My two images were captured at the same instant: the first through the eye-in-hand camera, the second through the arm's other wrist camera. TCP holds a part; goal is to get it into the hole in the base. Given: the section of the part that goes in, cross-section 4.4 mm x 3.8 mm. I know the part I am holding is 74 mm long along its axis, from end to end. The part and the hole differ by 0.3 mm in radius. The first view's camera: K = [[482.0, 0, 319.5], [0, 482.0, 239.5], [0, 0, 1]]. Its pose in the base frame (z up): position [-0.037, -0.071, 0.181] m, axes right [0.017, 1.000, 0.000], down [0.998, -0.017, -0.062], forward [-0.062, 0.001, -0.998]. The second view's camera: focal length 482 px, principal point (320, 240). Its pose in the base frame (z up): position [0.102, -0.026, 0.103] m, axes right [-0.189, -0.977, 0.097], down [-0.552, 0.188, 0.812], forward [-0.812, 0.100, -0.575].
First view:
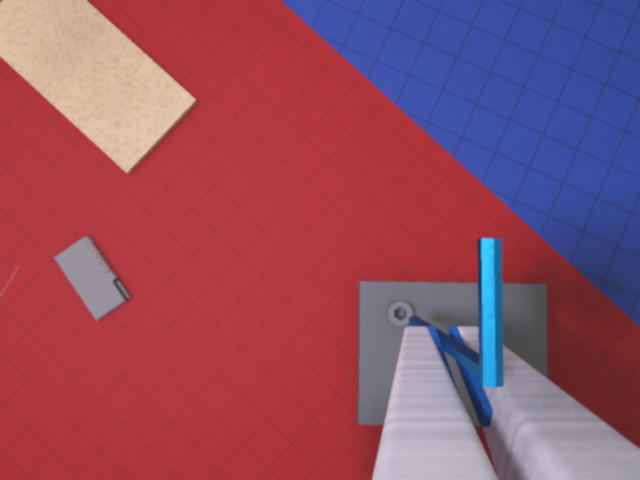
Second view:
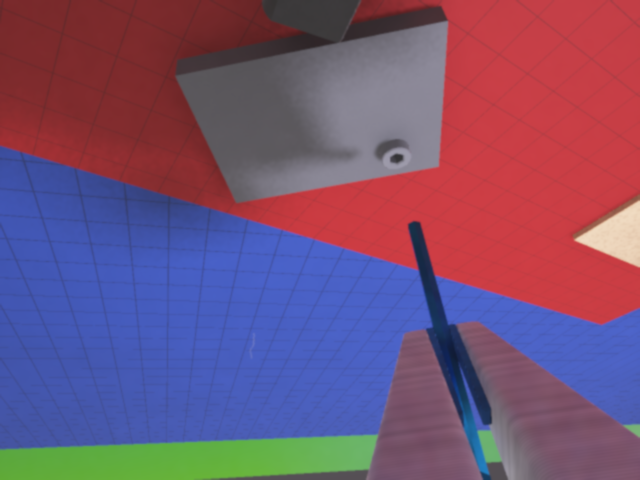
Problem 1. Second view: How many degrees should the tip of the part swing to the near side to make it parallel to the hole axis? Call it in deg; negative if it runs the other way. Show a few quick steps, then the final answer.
If it were straight, the part would be seen about 55° from end-on
It's seen about 54° from end-on
Its rear end leans 55 - 54 = 1° to the near side, so its tip points to the far side
Answer: 1
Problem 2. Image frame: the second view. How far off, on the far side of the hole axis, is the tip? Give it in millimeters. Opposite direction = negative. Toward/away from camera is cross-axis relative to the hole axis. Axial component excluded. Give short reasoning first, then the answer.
Tip at (413, 224), hole at (396, 159)
Gap along the axis ≈ 27.5 mm
Pushed straight in, it lands at (396, 159)
Its miss has a component of 0.0 px to the near side
Scale that way ≈ 2.03 px/mm
Offset = 0.0 / 2.03 = 0.0 mm
Answer: 0.0
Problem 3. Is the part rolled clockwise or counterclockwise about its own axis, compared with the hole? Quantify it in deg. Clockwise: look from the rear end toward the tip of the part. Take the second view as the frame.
Counterclockwise, 1 deg
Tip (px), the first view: (414, 321)
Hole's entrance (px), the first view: (400, 313)
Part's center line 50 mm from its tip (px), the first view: (457, 350)
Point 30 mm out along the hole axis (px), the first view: (415, 321)
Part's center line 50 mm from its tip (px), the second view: (456, 385)
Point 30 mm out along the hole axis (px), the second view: (415, 231)
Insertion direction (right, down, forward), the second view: [-0.10, -0.81, 0.57]
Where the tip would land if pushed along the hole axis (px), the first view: (400, 313)
